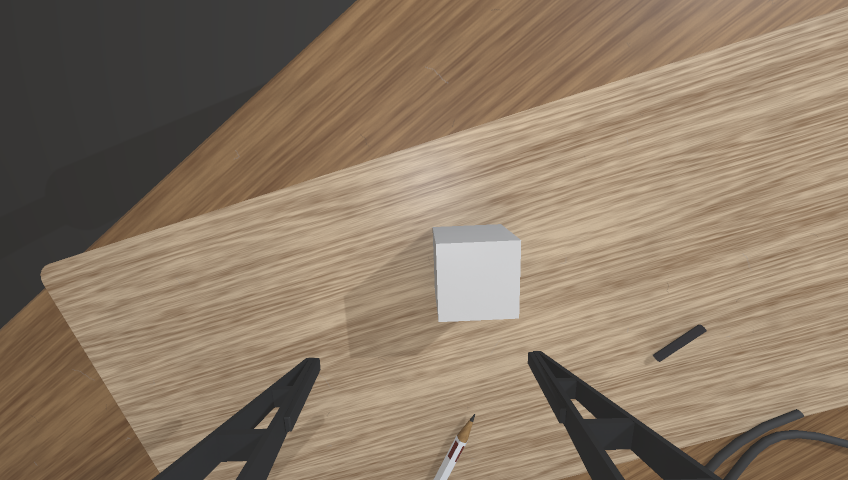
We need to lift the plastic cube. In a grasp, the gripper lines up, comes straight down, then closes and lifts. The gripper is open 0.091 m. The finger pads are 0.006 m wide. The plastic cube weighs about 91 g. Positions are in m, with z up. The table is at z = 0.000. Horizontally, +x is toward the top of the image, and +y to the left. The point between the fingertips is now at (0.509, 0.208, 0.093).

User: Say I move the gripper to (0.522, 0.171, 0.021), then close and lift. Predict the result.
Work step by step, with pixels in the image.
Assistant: Open fingertips: (408, 278) and (551, 274)
Their height above the table: 0.021 m
Way in: clear.
The fingers overlap it by 0.025 m from their tips.
Width at the pads: 0.046 m
Once gripped, the pads press on it head-on.
Weight: about 91 g
Center of mass: (472, 269), 0.006 m horizontally from the middle of where it's gripped
The pads can hold that.
Answer: It's held firmly, and lifts cleanly.
